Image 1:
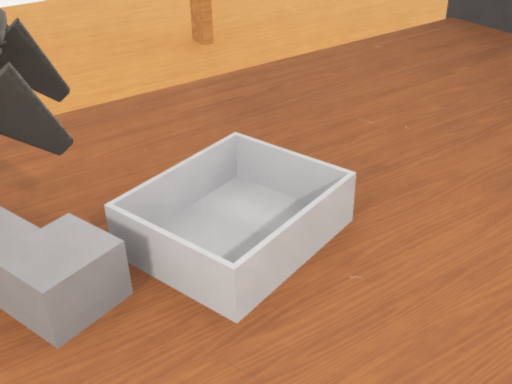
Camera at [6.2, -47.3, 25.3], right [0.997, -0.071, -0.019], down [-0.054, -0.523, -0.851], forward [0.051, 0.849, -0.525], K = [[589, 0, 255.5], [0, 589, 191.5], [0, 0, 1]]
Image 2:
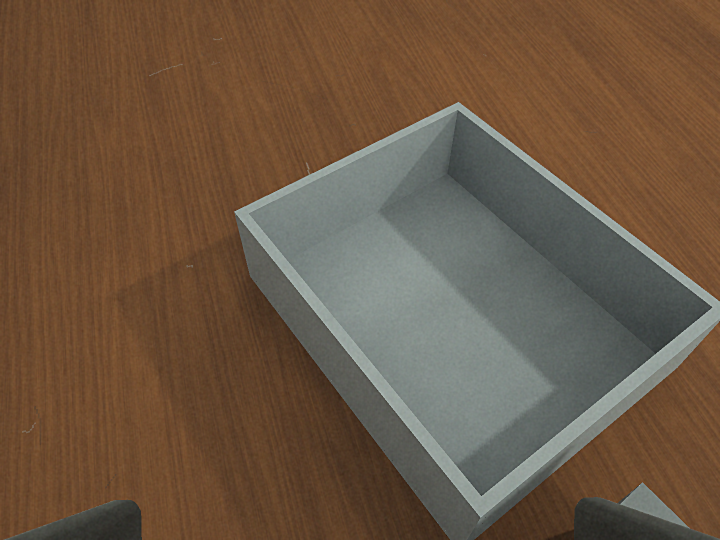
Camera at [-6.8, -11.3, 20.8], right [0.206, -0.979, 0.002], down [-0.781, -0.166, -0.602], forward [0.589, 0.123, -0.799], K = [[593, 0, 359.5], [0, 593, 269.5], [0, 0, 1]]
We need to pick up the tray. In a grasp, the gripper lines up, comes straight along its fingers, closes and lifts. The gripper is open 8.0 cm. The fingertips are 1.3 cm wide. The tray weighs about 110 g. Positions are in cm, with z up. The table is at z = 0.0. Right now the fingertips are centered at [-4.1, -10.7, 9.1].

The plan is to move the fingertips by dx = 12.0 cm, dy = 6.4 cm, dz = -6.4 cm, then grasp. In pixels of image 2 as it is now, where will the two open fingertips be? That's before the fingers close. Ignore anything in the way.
[165, 225] and [363, 225]

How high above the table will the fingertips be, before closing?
2.8 cm

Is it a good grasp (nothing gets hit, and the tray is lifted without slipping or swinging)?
Yes.
